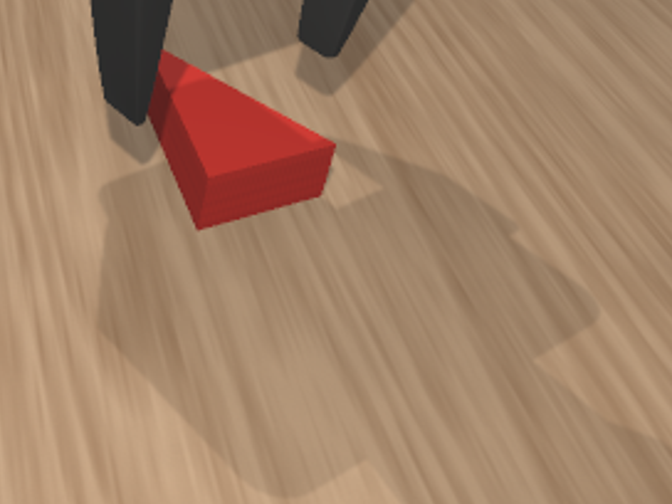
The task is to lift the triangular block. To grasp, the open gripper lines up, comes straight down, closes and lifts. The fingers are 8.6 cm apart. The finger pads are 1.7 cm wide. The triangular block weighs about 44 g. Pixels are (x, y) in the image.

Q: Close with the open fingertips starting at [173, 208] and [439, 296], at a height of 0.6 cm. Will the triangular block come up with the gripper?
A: No
